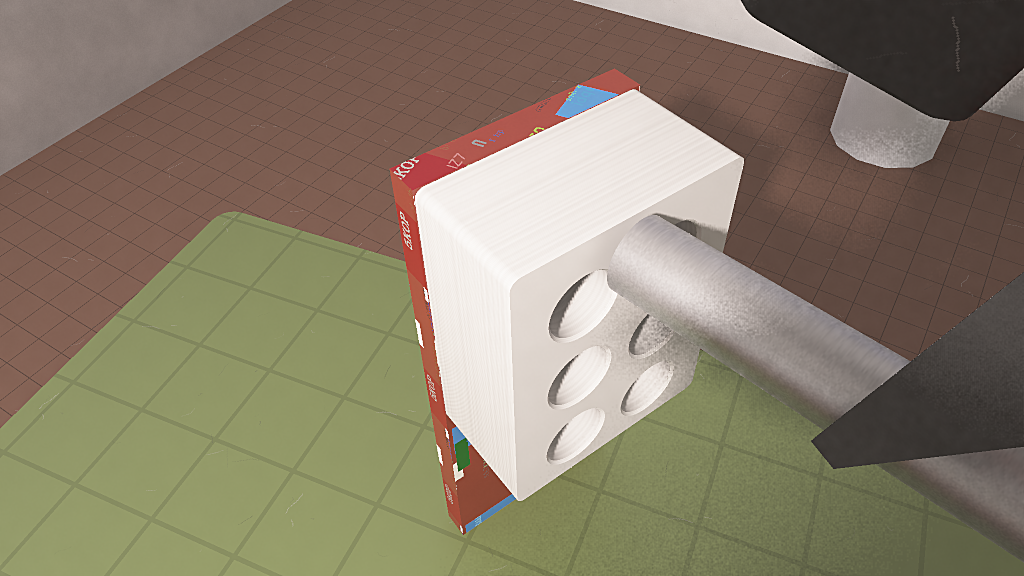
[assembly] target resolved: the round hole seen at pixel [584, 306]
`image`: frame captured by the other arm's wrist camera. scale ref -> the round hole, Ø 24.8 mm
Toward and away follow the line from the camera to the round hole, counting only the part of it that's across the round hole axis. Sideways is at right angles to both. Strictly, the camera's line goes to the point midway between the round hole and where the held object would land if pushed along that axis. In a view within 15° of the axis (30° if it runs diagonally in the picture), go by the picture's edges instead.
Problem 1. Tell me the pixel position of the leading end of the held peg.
(635, 253)

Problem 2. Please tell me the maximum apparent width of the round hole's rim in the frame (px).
84

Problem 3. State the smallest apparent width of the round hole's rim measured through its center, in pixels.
42

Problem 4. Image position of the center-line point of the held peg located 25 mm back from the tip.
(708, 298)

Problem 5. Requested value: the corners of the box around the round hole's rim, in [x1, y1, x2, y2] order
[551, 272, 616, 340]

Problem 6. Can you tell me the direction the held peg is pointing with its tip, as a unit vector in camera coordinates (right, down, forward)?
[-0.70, -0.50, 0.51]

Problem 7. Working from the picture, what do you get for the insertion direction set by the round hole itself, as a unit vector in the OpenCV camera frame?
[-0.59, -0.58, 0.56]

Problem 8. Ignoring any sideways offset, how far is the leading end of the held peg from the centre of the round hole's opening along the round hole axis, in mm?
4 mm

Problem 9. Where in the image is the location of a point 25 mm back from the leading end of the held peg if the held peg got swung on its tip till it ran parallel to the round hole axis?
(700, 305)

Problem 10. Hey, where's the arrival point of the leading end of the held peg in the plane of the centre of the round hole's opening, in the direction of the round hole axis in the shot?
(626, 245)

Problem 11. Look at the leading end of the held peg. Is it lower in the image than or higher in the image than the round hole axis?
Higher

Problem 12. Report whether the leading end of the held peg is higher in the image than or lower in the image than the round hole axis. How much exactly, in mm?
21 mm higher

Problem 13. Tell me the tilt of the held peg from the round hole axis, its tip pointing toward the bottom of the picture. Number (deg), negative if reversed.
7

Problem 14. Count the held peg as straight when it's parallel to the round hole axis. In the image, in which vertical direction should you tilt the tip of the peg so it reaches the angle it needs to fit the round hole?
Up

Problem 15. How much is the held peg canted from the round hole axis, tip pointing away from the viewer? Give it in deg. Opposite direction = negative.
-4

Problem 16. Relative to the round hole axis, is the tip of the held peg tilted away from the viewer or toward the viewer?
Toward
